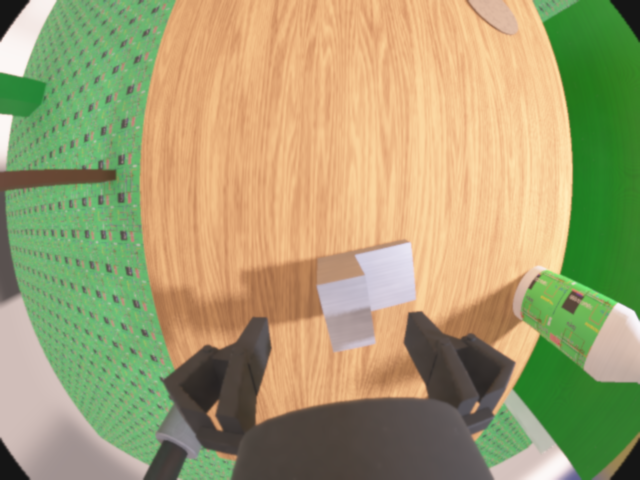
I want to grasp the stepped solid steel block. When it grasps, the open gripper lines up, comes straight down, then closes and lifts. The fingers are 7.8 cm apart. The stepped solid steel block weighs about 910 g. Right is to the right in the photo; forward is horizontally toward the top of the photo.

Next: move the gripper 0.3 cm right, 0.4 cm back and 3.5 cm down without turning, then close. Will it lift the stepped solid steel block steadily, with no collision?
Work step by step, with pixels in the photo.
Open fingertips: (283, 310) and (393, 306)
Their height above the table: 4.0 cm
Way in: clear.
The fingers overlap it by 1.7 cm from their tips.
Width at the pads: 3.1 cm
Once gripped, the pads press on it about 5° from head-on.
Weight: about 910 g
Center of mass: (356, 291), 1.1 cm horizontally from the middle of where it's gripped
The pads can hold that.
Answer: Yes.

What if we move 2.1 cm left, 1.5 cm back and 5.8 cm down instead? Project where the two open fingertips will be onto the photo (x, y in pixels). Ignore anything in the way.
(260, 307) and (355, 306)

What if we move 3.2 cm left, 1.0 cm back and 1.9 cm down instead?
(230, 327) and (346, 329)
